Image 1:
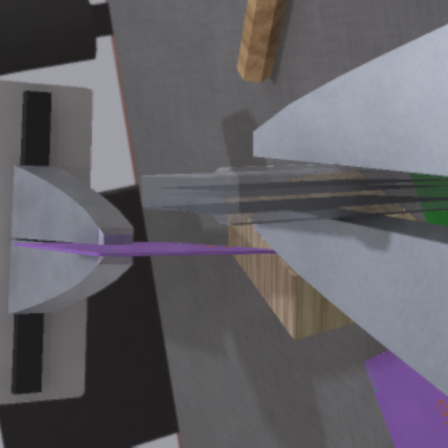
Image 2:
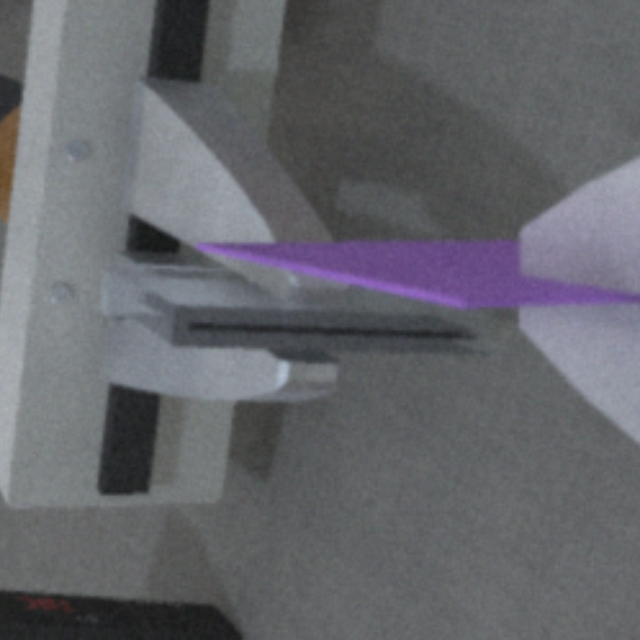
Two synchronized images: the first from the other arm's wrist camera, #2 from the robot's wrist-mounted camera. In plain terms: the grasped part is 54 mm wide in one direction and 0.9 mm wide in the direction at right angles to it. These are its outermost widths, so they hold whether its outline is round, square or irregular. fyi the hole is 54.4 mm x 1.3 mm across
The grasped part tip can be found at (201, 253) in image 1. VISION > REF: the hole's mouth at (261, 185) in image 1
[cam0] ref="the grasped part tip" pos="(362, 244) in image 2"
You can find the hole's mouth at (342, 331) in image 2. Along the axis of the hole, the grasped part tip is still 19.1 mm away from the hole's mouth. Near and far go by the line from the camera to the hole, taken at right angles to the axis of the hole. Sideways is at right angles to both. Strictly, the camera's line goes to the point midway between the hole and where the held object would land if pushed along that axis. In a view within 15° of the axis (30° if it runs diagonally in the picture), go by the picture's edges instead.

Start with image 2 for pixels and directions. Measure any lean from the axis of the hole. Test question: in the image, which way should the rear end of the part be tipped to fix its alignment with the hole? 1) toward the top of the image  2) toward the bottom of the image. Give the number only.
2
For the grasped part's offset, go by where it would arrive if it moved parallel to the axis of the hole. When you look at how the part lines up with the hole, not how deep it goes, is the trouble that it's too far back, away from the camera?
No
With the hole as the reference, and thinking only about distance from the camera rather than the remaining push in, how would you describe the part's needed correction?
Further from the camera
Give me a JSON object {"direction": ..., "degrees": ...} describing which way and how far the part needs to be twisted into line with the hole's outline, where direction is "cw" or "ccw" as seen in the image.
{"direction": "cw", "degrees": 4}
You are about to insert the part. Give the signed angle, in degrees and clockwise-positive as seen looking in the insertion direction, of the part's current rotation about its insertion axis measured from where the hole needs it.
-4°
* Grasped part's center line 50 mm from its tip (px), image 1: (129, 246)
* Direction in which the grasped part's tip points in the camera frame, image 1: [0.45, -0.12, -0.88]
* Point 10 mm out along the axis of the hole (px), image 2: (366, 341)
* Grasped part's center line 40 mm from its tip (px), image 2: (482, 263)
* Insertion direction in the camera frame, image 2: [-0.46, -0.06, 0.89]
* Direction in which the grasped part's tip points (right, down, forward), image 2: [-0.46, -0.01, 0.89]
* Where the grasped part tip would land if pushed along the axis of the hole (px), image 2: (317, 231)
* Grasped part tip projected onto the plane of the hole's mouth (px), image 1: (238, 260)
